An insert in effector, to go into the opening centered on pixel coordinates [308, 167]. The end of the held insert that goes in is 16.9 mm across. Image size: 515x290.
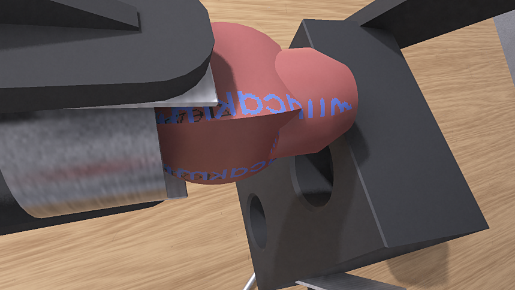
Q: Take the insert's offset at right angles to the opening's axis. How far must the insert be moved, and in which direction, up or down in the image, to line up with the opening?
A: 12.6 mm down

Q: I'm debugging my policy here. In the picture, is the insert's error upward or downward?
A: Upward

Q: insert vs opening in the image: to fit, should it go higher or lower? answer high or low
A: low

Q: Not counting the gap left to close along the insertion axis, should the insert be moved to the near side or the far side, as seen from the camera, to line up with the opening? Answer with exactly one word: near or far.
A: far

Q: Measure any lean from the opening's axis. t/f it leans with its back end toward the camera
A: false

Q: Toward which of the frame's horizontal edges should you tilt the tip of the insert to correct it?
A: Toward the bottom edge
